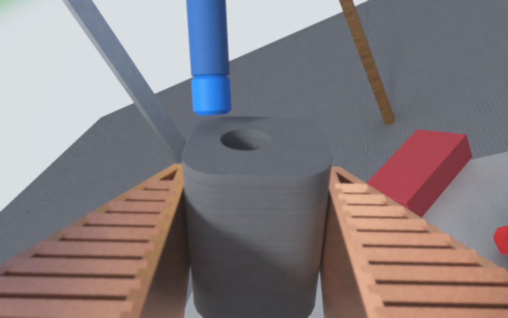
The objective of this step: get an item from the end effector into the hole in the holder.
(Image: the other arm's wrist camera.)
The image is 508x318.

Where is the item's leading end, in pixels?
[212, 114]

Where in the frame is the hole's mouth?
[245, 139]

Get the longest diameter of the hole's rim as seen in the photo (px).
51

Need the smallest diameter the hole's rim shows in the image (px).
21

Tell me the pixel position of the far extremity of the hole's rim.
[244, 129]

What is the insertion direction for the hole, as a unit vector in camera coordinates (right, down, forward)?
[-0.01, 0.88, 0.47]

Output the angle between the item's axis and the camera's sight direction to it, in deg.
88

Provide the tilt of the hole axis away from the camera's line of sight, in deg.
65

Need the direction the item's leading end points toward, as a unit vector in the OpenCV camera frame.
[0.04, 0.99, 0.15]

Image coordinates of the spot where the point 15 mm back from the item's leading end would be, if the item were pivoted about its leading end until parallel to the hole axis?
[210, 48]

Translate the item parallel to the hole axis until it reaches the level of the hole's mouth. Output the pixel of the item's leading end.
[213, 127]

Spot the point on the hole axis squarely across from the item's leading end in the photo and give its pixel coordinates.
[245, 125]

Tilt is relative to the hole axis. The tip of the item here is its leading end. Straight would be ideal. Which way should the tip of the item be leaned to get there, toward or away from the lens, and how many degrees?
Away from the lens, 19°

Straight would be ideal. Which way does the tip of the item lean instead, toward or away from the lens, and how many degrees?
Toward the lens, 19°

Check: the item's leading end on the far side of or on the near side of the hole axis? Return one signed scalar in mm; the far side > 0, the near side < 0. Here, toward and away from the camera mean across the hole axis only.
6.8

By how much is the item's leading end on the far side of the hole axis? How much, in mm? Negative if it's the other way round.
6.8

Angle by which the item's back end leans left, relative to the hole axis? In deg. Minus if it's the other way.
2

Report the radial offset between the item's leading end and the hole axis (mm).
10.0
